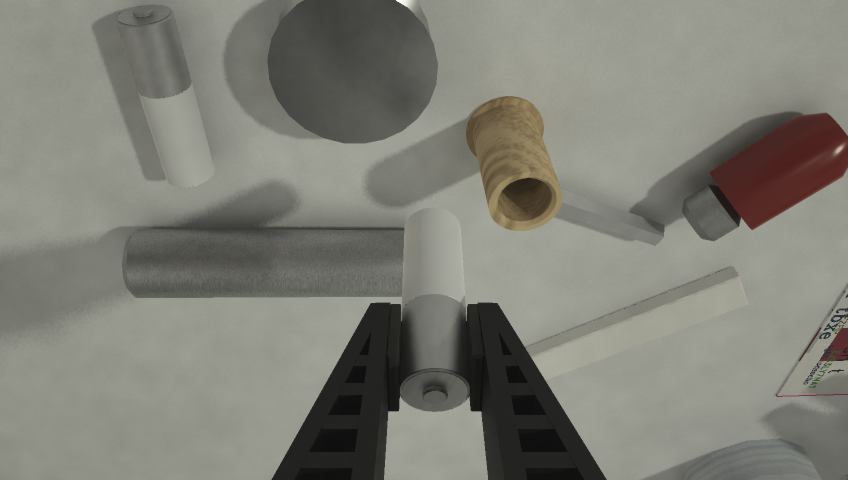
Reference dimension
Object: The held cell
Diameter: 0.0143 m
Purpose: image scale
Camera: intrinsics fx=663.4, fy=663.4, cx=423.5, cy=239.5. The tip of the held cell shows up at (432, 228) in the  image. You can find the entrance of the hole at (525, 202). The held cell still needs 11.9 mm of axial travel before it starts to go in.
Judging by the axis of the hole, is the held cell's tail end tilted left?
Yes
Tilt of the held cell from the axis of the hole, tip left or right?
Right
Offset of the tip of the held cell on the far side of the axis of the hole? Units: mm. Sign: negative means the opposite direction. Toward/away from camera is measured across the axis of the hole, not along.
-7.7
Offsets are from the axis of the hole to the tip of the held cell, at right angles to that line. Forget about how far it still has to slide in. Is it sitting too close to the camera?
Yes
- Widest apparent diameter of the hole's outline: 55 px
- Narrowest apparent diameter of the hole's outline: 42 px
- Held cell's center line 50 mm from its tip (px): (434, 392)
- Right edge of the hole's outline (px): (552, 197)
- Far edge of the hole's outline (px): (528, 222)
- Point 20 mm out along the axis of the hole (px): (540, 252)
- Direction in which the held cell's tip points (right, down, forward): [0.00, -0.66, 0.75]
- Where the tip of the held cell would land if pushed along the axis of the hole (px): (429, 200)
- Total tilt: 4°
